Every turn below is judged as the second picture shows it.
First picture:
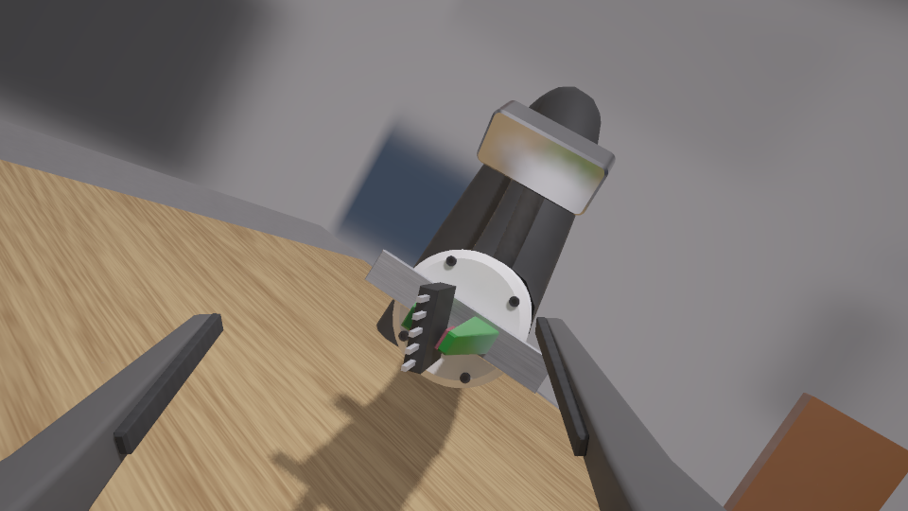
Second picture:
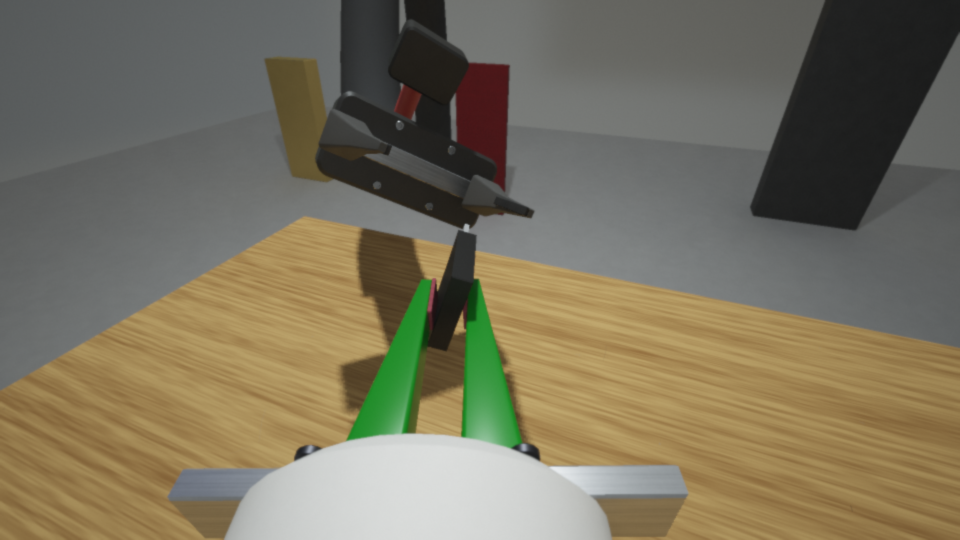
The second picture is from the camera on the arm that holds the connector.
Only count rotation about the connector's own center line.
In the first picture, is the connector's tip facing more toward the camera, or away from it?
Toward
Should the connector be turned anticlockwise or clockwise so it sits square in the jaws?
Anticlockwise
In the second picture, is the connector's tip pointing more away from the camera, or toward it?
Away
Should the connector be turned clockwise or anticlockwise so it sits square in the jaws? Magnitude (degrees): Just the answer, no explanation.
Anticlockwise, 19 degrees
